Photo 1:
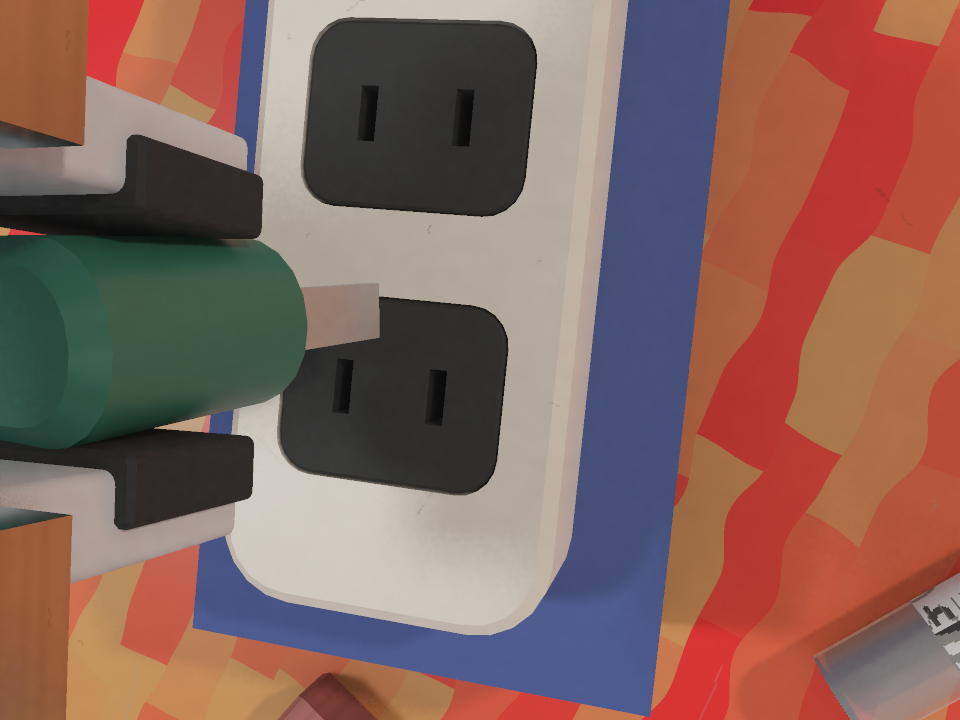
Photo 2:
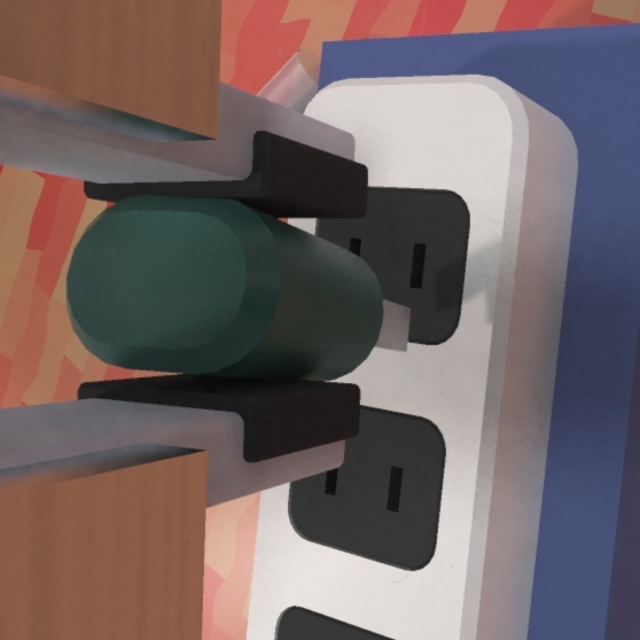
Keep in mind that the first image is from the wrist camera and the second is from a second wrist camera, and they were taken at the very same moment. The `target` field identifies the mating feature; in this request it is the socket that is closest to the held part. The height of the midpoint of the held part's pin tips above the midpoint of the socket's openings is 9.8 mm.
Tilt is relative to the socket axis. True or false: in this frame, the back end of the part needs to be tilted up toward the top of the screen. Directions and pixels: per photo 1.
True
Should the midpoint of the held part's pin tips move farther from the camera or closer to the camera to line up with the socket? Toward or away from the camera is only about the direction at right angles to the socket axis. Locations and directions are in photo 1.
closer
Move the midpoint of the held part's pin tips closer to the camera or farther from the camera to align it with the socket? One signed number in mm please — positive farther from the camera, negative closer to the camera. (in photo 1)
-3
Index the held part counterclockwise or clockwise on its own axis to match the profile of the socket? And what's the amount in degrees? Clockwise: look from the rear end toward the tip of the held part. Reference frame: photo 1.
clockwise, 4°
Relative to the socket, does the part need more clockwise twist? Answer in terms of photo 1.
Yes.
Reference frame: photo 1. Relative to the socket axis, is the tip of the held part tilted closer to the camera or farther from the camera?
closer
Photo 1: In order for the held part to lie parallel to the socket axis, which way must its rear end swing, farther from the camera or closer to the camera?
closer
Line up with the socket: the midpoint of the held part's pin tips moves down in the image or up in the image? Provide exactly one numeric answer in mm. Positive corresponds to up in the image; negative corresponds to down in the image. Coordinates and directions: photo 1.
-11
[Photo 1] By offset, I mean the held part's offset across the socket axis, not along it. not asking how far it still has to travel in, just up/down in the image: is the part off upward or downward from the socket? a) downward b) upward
b
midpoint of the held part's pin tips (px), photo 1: (330, 308)
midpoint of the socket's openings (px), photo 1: (388, 391)
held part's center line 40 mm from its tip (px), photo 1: (32, 339)
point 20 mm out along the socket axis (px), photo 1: (328, 403)
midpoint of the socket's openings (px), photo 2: (385, 262)
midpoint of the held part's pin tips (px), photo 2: (363, 327)
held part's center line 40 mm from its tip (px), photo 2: (183, 285)
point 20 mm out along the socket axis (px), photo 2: (294, 249)
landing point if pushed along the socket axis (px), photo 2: (403, 328)
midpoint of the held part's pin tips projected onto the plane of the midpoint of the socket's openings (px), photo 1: (360, 310)
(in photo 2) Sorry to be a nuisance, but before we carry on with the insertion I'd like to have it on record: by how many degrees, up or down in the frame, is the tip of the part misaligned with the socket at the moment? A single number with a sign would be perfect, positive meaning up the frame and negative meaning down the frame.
-6°
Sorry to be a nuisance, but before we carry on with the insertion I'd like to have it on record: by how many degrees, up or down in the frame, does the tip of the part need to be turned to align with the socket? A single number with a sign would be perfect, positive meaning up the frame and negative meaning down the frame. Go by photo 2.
+6°
